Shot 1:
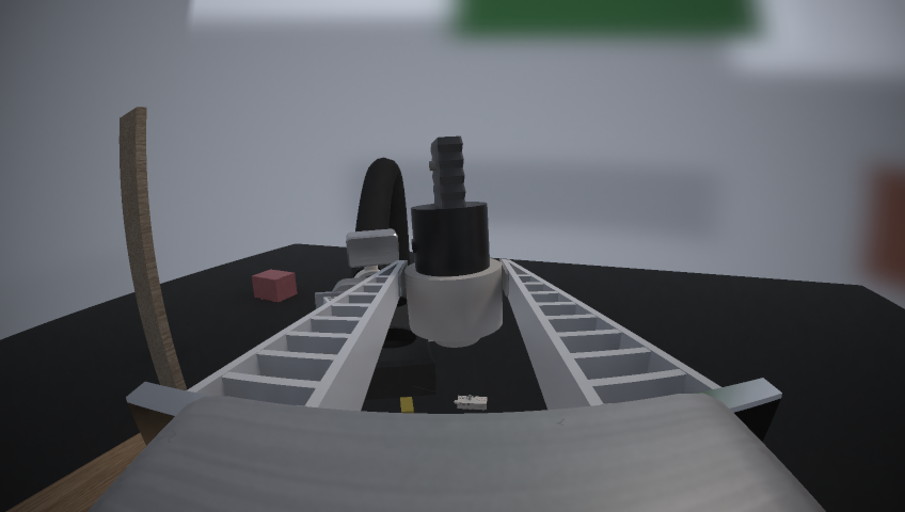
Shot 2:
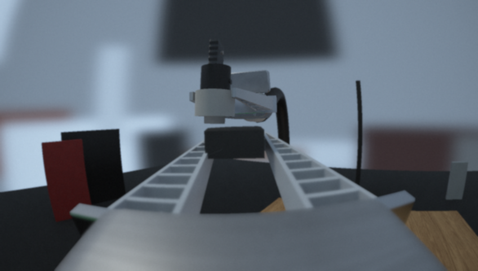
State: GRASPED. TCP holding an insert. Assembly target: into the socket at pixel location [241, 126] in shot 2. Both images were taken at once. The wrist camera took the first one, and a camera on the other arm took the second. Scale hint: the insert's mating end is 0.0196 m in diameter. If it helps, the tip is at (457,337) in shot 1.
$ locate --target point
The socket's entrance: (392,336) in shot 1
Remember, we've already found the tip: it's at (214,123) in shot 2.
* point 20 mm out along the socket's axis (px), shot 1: (389,292)
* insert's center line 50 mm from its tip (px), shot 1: (449,212)
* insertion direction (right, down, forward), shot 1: [0.01, 0.97, 0.23]
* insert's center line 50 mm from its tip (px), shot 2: (216,70)
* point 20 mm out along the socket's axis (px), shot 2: (240,102)
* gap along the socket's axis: 3.2 mm
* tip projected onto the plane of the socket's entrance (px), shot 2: (214,127)
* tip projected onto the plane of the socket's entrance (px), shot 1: (457,344)
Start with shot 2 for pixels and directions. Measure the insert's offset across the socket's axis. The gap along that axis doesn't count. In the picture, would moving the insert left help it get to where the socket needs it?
No
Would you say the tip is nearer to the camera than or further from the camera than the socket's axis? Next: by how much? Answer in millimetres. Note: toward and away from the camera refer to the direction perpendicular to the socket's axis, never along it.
further, 15.3 mm
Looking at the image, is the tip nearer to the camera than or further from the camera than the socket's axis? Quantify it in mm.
further, 15.3 mm
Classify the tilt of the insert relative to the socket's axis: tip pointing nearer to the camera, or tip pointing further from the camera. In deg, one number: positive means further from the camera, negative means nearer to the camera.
2
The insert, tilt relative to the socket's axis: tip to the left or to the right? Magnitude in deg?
left, 3 degrees
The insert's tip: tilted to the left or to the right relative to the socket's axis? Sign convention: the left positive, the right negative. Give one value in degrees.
3
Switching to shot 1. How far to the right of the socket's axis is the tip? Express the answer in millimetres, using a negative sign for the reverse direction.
26.8
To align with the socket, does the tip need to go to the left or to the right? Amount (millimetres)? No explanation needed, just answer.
left, 26.8 mm
